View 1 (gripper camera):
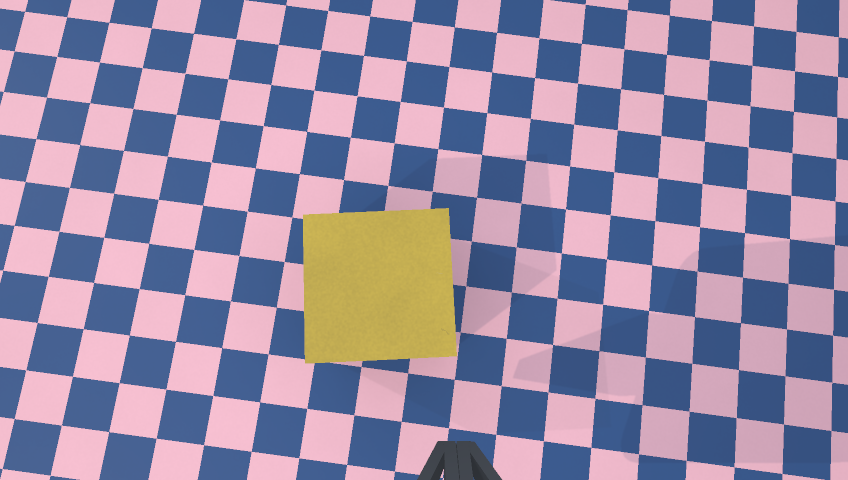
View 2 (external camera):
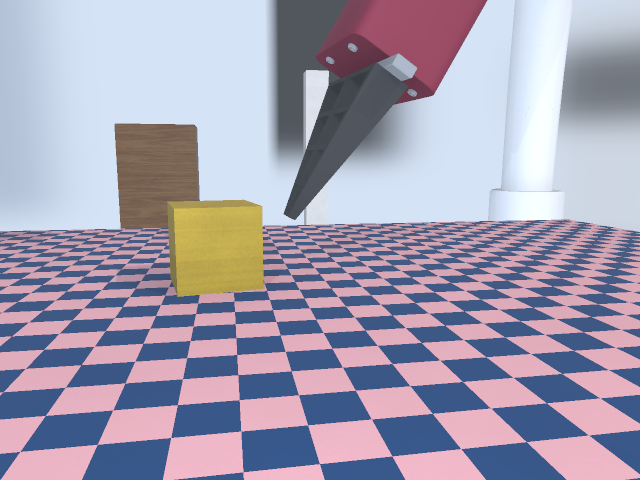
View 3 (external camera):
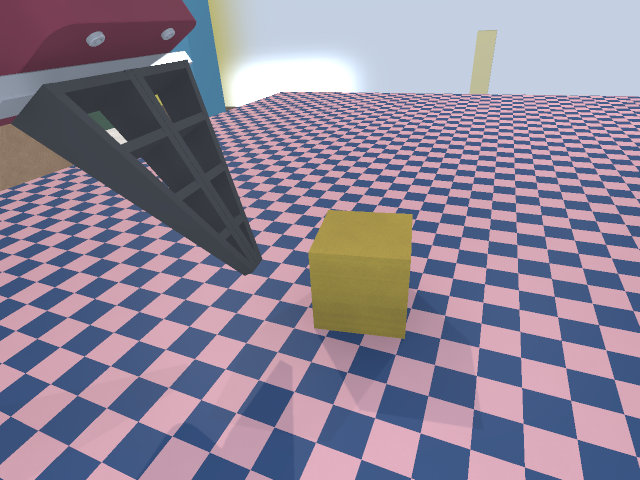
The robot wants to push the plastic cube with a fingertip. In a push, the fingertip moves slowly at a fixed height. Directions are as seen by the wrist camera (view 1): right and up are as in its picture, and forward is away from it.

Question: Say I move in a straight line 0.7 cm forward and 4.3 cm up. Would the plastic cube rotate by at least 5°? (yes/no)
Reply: yes

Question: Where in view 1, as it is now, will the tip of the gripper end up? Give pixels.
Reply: (453, 281)

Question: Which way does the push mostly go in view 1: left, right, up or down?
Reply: up

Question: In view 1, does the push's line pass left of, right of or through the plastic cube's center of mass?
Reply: Right of it

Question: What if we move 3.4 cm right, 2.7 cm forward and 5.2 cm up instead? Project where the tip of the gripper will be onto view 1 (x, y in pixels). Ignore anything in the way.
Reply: (562, 246)
